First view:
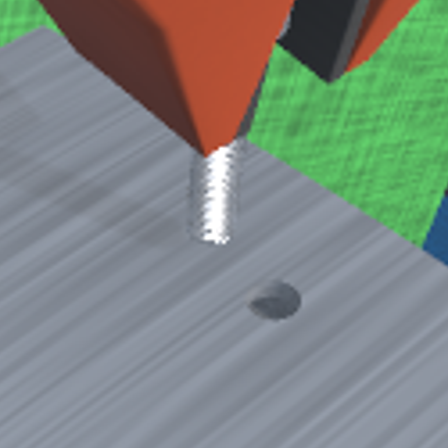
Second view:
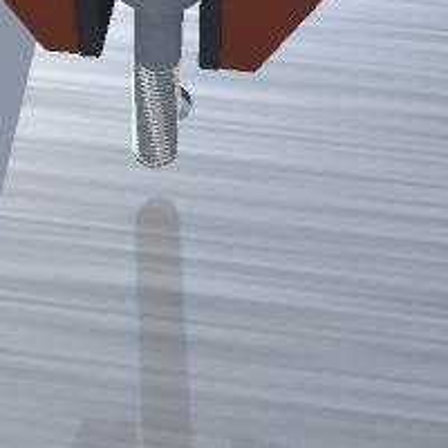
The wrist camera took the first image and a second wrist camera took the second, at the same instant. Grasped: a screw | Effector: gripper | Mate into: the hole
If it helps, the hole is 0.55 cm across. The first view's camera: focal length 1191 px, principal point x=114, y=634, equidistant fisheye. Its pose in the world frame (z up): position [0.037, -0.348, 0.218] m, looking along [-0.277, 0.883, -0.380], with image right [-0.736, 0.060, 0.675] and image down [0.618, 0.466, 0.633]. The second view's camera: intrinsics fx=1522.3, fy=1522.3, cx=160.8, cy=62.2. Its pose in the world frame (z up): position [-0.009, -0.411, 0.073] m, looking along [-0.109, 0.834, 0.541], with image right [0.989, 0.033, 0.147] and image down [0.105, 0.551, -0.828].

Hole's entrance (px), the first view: x=273, y=300
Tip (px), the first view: x=210, y=227
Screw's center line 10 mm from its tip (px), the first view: x=217, y=158
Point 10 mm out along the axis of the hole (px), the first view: x=277, y=226
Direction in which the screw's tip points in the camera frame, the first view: [0.00, 0.36, 0.93]
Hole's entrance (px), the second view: x=168, y=103
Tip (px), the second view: x=155, y=150
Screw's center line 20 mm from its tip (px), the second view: x=158, y=30
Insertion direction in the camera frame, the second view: [0.03, 0.55, 0.83]
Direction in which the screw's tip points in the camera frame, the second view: [-0.02, 0.65, 0.76]
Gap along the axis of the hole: 0.0040 m
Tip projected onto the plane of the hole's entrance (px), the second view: x=156, y=168
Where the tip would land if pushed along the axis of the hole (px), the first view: x=210, y=256

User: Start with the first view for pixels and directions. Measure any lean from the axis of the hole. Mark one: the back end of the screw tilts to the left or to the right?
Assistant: right

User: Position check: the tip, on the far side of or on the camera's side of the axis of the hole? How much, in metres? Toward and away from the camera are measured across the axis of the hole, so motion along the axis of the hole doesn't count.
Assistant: Far side, 0.0059 m

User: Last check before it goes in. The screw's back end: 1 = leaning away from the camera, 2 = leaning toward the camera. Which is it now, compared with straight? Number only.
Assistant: 2

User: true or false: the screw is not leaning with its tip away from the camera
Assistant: false
